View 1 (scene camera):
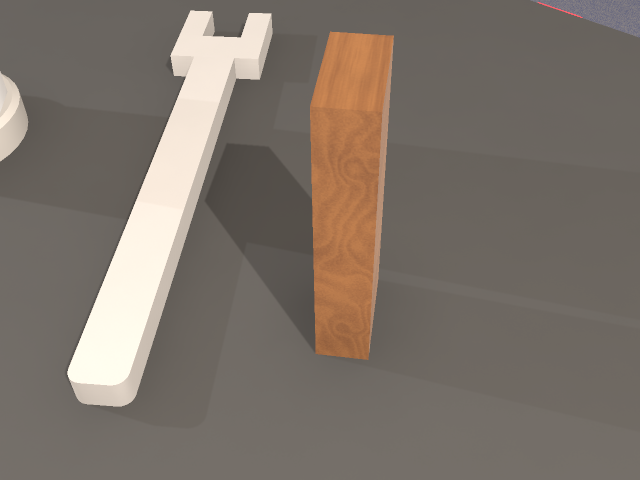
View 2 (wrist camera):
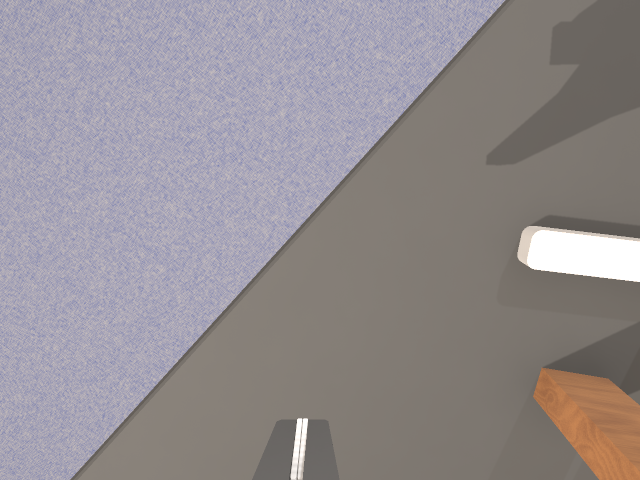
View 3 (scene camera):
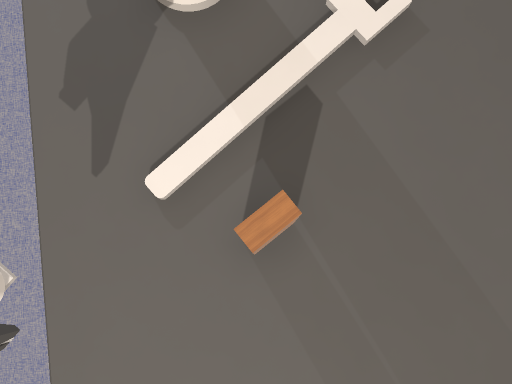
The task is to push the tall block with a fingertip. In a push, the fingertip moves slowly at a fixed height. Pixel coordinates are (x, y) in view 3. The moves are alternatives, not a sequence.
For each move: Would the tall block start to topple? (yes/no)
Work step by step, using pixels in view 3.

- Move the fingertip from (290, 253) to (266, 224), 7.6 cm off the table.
Center of mass: (267, 225)
The push is 7.6 cm up, and the edge of the base is 1.1 cm past the center of mass.
Tipping takes table friction over about 0.1, and most tables have more.
Answer: yes

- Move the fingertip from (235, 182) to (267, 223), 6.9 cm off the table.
Center of mass: (267, 225)
The push is 6.9 cm up, and the edge of the base is 1.1 cm past the center of mass.
Tipping takes table friction over about 0.2, and most tables have more.
Answer: yes
